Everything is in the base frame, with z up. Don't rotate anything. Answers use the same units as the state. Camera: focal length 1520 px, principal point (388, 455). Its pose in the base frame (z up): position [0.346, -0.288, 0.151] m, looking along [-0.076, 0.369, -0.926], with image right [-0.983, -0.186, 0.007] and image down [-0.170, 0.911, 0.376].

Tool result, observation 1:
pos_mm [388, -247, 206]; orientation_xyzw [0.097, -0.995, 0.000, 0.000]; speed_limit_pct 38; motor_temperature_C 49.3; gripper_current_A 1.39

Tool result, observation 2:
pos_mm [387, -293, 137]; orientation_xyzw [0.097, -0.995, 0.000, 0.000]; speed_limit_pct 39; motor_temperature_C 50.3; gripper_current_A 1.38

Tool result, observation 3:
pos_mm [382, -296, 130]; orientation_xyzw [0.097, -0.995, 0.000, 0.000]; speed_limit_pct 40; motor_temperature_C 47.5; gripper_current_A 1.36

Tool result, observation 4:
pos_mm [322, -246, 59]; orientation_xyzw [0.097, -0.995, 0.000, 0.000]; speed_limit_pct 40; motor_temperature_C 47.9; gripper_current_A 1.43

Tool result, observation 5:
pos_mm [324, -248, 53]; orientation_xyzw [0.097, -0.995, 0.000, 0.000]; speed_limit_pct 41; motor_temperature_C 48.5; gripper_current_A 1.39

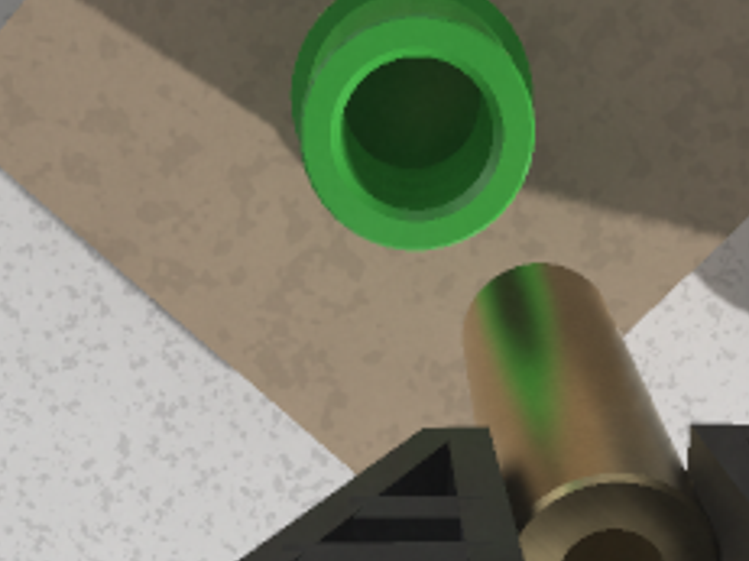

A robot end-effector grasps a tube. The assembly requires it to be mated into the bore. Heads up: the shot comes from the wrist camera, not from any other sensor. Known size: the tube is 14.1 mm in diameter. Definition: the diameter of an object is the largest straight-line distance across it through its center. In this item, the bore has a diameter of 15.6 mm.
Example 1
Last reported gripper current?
1.39 A
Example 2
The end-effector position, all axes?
[324, -248, 53]
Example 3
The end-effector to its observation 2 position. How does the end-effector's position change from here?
[63, -45, 84]
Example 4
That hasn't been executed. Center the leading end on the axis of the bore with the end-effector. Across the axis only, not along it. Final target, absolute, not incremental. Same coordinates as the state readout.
[338, -261, 53]
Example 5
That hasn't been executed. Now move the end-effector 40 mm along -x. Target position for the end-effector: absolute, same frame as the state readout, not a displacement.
[284, -248, 53]
